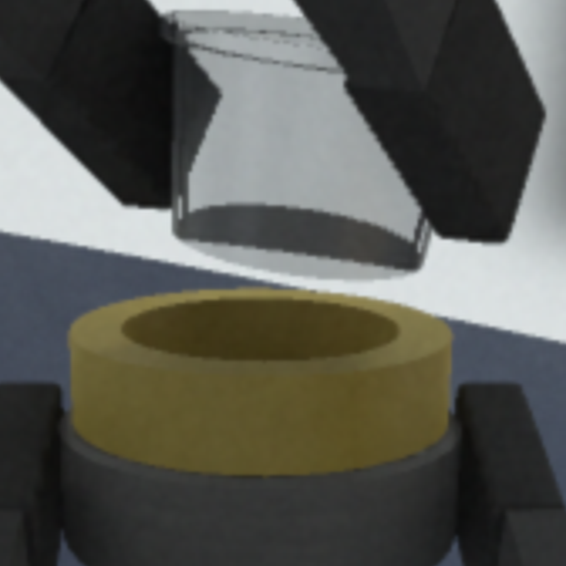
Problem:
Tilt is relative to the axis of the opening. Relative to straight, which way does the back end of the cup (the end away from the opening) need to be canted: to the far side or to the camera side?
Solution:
Far side
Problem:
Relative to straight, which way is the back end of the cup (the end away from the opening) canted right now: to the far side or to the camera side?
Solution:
Camera side
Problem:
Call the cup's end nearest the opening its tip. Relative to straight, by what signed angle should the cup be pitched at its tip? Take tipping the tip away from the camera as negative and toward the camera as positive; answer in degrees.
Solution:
+4.8°
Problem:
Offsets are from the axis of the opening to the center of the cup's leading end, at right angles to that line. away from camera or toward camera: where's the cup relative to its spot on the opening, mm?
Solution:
toward camera, 2.7 mm
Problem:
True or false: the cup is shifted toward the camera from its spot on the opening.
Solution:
True
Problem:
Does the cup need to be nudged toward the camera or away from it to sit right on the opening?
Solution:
Away from it
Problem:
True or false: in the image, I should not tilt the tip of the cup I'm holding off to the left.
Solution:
True
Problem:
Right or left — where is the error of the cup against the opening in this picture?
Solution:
Right
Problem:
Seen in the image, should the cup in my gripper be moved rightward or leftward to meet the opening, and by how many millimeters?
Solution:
Leftward, 4.0 mm
